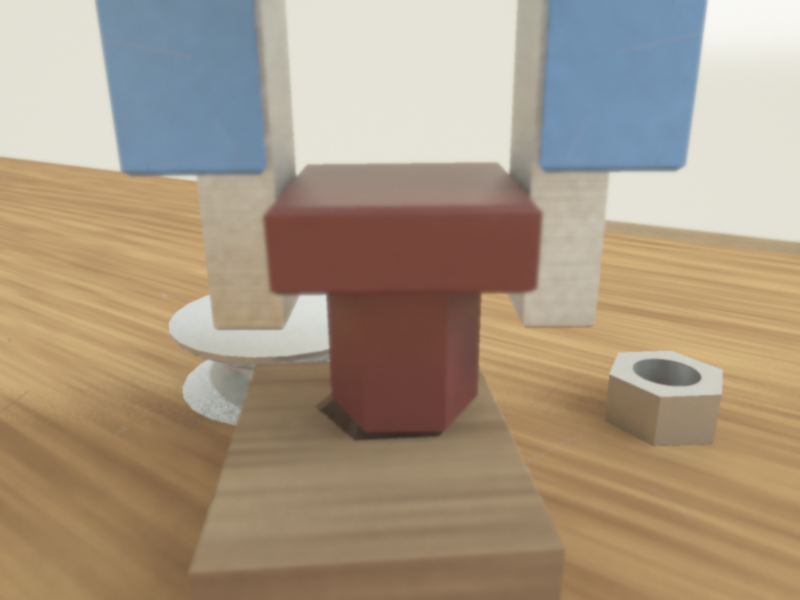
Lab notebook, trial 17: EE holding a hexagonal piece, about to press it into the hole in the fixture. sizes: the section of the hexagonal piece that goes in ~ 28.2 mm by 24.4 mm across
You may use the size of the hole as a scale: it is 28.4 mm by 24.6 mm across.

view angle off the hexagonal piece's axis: 60°
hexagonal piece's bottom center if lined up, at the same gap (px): [391, 395]
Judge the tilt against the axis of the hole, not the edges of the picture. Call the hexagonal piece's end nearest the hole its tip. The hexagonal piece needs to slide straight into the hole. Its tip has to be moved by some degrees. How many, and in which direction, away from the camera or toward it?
2 degrees, toward the camera.
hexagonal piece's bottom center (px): [404, 399]
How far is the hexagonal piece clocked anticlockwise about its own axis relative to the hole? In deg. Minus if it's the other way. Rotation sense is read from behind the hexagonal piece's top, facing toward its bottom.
-5
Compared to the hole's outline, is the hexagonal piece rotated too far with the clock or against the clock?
with
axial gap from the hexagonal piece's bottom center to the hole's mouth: 1.7 mm
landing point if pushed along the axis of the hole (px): [404, 407]
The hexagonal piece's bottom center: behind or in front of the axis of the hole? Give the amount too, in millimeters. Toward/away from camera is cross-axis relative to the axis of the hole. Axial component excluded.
1.8 mm in front
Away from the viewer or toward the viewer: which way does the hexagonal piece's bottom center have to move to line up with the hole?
away
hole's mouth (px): [392, 403]
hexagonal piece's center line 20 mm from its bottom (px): [403, 303]
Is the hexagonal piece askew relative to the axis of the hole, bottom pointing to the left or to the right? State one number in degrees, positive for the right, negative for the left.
0
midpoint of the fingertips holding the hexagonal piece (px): [403, 309]
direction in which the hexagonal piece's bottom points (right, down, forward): [0.01, 0.93, 0.36]
